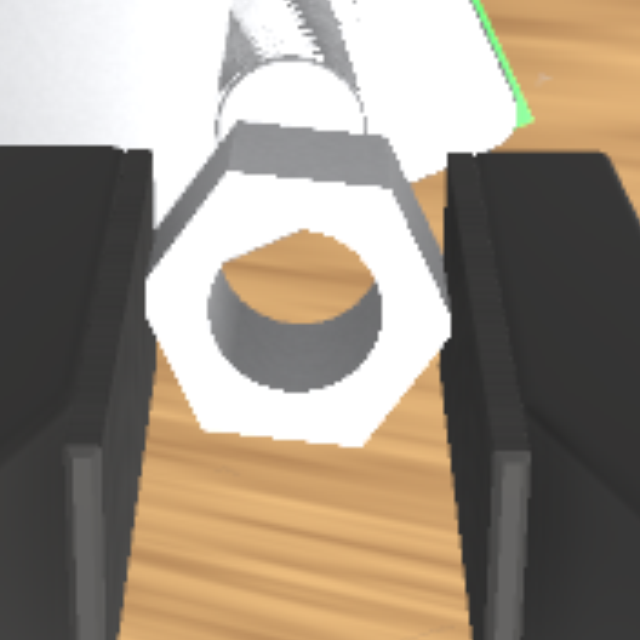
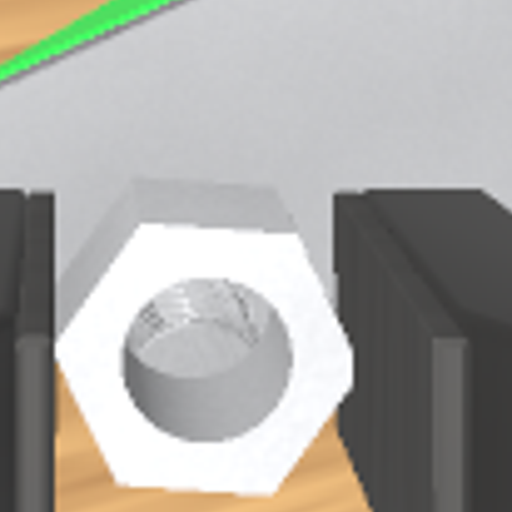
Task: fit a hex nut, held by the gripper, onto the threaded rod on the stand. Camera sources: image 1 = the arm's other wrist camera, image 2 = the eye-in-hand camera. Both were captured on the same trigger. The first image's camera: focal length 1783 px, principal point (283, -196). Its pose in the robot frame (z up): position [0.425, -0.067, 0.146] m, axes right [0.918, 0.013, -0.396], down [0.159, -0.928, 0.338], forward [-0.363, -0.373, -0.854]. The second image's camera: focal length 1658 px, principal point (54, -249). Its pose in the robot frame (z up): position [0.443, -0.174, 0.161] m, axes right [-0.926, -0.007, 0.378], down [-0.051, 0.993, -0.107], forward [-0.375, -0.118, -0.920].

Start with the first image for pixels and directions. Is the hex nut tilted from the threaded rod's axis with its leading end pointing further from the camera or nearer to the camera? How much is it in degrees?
0°

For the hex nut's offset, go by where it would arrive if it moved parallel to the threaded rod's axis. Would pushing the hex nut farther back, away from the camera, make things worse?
Yes

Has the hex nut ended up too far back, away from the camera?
Yes
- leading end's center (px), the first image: (299, 247)
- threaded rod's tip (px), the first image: (291, 131)
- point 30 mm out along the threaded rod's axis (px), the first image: (287, 316)
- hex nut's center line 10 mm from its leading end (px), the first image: (295, 309)
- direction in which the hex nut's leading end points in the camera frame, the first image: [0.04, -0.18, 0.98]
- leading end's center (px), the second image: (192, 301)
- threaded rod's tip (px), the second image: (198, 392)
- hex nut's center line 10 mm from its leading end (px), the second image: (206, 359)
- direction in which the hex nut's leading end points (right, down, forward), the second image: [-0.02, -0.08, 1.00]
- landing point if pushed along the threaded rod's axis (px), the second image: (189, 290)
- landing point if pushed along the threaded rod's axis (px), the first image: (299, 235)

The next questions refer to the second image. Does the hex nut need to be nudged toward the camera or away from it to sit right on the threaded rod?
Away from it

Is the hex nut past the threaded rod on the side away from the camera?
No
